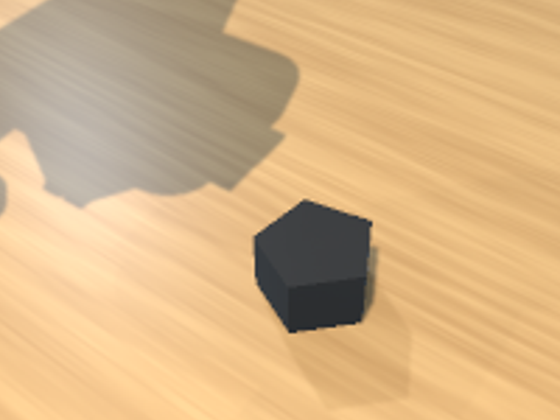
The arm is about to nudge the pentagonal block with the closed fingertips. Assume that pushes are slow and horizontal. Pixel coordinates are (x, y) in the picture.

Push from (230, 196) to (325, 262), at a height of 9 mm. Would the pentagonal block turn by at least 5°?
Yes.
